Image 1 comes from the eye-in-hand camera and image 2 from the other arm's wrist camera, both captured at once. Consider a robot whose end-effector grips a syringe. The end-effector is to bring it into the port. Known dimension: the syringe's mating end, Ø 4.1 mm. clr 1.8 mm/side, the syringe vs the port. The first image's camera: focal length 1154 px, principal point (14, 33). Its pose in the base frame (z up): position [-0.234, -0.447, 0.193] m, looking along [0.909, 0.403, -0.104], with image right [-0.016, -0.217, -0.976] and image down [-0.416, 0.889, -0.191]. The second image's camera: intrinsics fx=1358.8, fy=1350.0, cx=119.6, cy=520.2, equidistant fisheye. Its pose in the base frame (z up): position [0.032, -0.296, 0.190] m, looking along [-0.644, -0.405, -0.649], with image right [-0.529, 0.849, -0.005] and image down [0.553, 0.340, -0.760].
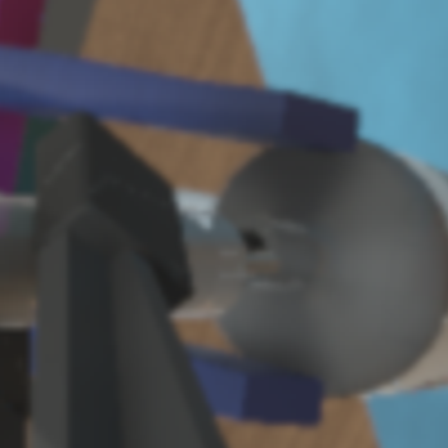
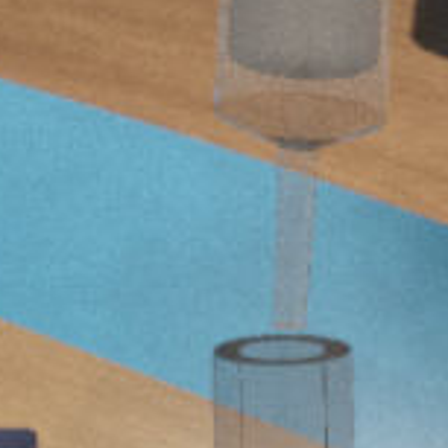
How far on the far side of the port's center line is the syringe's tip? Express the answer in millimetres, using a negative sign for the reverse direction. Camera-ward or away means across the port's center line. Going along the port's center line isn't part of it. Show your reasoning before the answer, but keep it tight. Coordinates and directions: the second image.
The second image: tip at (288, 326), port at (282, 350)
The first image: tip at (271, 263), port at (245, 249)
Let g be the gap along the axis, d the offset away from the second image's camera, and s the offset to the right in the second image
s ≈ 0.6 mm
In the second image it looks 2.3 mm out along the axis: 0.97 g - 0.23 d = 2.3
In the first image it looks -4.7 mm out along the axis: 0.42 g - 0.9 d + 0.14 s = -4.7
Solving: g = 4.1 mm, d = 7.2 mm
=> 7.2

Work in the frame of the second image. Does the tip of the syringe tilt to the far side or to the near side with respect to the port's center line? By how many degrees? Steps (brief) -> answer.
Tip at (288, 326)
30 mm back along its center line: (304, 33)
If it were straight, that would be at (278, 45)
The difference has a component of 14.9 px to the near side
At about 4.28 px/mm, that's 14.9 / 4.28 = 3.5 mm
Its rear end leans asin(3.5 / 30) = 7° that way, so its tip points to the far side
=> 7° to the far side
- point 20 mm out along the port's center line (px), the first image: (194, 242)
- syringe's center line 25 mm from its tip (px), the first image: (187, 263)
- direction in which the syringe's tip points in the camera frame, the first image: [0.69, 0.15, 0.71]
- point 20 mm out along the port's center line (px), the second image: (276, 145)
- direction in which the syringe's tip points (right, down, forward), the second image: [-0.07, 1.00, 0.02]
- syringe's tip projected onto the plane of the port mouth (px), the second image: (289, 367)
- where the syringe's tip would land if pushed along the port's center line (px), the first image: (281, 265)
